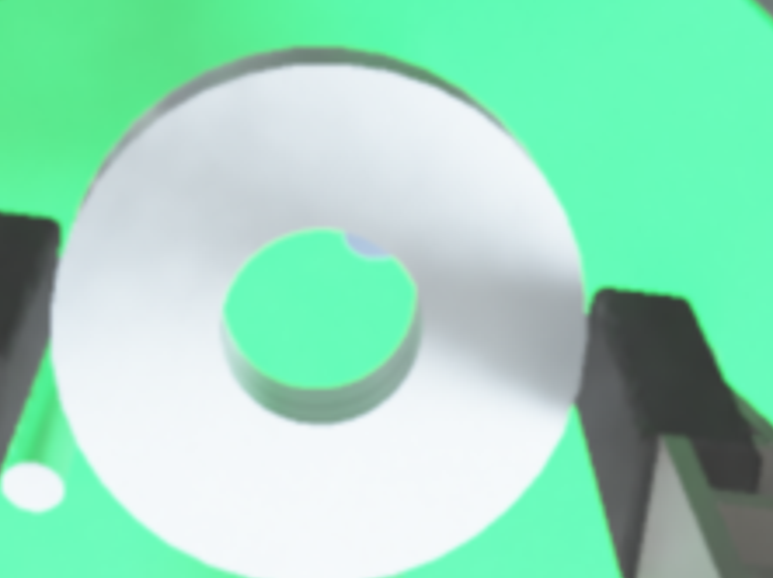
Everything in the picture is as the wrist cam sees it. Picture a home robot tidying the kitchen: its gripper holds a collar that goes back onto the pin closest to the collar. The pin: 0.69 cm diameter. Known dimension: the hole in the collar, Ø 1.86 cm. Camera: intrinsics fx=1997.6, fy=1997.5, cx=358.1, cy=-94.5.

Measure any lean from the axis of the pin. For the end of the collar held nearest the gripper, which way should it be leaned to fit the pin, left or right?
left
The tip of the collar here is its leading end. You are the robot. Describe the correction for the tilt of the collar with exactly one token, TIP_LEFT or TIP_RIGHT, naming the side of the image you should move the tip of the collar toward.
TIP_RIGHT
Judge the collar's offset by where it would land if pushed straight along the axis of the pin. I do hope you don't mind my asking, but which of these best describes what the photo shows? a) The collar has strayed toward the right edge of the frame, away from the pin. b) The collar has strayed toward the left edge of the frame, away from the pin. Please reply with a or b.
b
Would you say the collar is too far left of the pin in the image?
Yes
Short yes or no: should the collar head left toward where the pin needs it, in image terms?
No
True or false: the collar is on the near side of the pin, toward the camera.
True
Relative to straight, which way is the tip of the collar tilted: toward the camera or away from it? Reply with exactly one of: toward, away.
away
